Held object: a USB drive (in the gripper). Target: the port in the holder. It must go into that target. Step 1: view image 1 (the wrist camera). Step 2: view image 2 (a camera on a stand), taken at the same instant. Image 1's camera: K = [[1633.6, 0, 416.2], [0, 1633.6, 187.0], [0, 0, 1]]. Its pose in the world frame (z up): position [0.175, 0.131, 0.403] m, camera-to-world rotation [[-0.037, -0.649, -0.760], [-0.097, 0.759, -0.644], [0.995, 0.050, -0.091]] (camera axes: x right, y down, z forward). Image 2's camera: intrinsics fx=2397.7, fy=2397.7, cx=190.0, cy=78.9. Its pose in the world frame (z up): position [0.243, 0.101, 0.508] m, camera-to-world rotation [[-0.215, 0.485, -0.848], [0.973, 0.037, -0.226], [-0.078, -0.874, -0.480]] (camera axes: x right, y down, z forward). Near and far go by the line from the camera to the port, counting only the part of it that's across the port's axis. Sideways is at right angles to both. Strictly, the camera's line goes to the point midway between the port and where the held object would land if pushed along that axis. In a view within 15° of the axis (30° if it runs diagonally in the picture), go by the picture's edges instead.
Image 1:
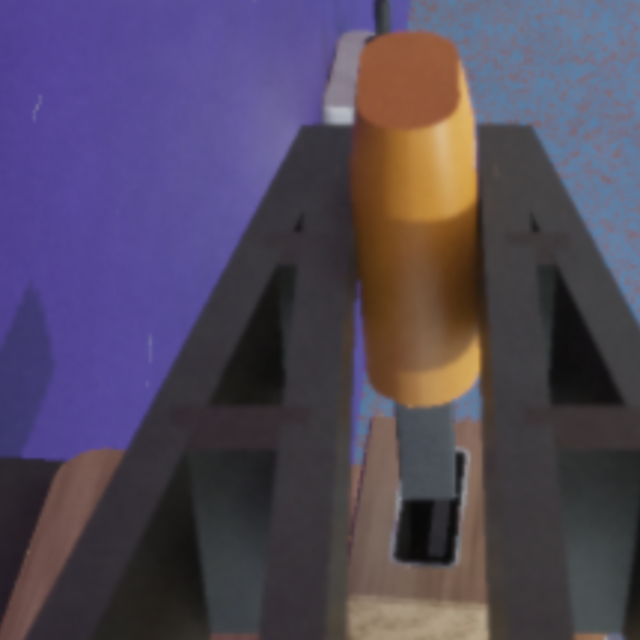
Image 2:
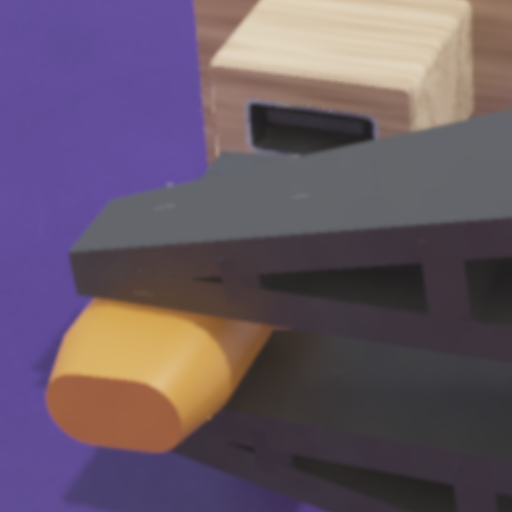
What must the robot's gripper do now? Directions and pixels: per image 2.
Twist the USB drive 5.9° clockwise, as seen from its rear end. Then slide it straight in.
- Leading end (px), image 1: (428, 445)
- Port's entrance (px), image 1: (430, 504)
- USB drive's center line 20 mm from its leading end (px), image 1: (418, 265)
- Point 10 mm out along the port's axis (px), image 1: (429, 425)
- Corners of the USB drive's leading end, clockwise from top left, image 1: (401, 395), (453, 393), (456, 500), (400, 501)
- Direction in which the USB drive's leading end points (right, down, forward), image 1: [0.04, 0.79, 0.62]
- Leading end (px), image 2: (283, 173)
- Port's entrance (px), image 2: (311, 133)
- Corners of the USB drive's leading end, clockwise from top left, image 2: (220, 149), (339, 156), (346, 198), (228, 190)
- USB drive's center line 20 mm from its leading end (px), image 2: (197, 293)
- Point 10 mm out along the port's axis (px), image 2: (274, 187)
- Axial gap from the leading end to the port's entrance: 7.4 mm
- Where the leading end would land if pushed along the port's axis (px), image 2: (310, 134)
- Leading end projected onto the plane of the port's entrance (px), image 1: (429, 503)

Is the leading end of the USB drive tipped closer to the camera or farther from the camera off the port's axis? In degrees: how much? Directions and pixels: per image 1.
1.0° closer
